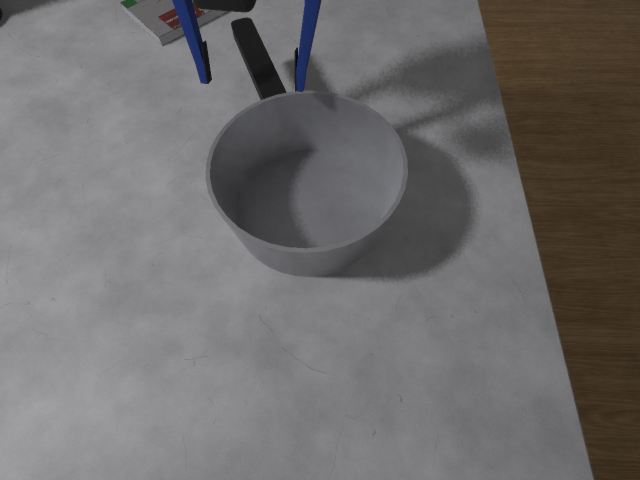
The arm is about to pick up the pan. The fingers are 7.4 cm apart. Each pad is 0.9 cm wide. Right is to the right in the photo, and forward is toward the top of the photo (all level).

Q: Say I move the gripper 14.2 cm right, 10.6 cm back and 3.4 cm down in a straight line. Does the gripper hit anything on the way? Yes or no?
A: Yes
